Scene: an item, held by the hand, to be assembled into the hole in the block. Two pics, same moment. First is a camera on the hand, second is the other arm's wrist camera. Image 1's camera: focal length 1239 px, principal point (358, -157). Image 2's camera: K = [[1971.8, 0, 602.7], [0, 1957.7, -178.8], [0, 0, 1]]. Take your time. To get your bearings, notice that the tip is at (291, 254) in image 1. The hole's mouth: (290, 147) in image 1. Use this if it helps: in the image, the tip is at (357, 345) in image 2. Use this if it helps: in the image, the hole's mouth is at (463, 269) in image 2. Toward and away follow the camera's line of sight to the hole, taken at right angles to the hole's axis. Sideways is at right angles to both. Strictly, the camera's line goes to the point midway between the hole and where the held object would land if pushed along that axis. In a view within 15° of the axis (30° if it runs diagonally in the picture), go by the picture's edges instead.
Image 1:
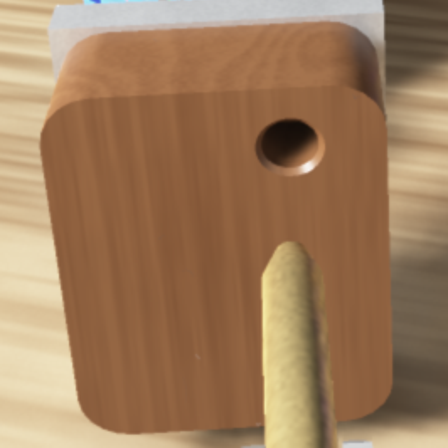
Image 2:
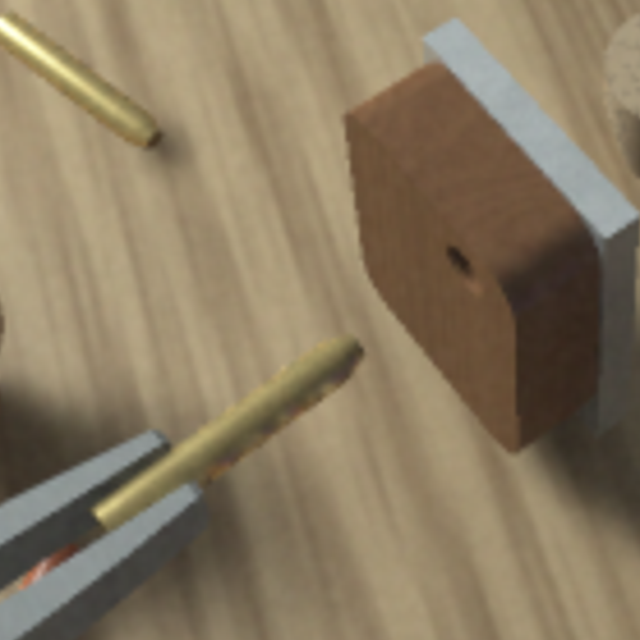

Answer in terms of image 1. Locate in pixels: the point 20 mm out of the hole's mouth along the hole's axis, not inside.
(290, 237)

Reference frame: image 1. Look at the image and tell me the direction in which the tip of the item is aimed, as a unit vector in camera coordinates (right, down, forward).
[-0.09, -0.38, 0.92]

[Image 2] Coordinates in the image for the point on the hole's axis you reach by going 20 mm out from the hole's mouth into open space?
(367, 334)

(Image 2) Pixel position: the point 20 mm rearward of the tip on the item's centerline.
(257, 417)

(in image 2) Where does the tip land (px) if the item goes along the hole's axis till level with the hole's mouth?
(464, 272)

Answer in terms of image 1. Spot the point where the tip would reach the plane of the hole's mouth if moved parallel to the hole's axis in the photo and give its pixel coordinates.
(290, 153)

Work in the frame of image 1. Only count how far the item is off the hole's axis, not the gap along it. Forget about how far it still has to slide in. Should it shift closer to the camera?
Yes

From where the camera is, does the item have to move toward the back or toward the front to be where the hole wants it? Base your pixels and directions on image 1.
front

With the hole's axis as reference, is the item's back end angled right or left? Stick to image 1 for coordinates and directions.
Right

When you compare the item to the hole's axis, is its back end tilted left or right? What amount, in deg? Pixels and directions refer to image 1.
2.0° right

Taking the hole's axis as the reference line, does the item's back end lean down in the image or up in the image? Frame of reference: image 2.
Down
